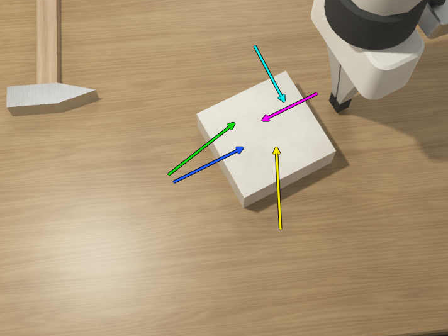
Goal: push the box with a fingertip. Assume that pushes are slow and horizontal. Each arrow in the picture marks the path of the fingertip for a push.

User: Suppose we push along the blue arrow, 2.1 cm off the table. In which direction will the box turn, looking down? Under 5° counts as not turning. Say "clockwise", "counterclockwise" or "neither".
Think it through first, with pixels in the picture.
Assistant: The push goes from (174, 181) to (242, 148).
In the picture, it goes mostly right.
The center of mass is at (264, 138).
The push's line passes through the center of mass.
Pushing right, through the center of mass, slides it with almost no turn.
Answer: neither
